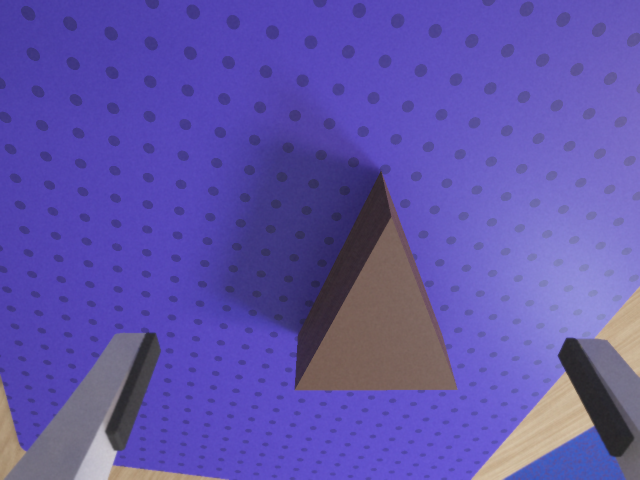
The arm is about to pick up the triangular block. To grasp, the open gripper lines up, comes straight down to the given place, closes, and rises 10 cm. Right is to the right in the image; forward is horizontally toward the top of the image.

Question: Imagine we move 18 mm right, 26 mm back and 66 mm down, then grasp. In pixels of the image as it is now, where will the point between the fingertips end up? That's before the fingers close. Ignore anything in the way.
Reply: (391, 258)

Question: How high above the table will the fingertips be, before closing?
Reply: 16 mm

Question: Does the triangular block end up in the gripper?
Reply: Yes.
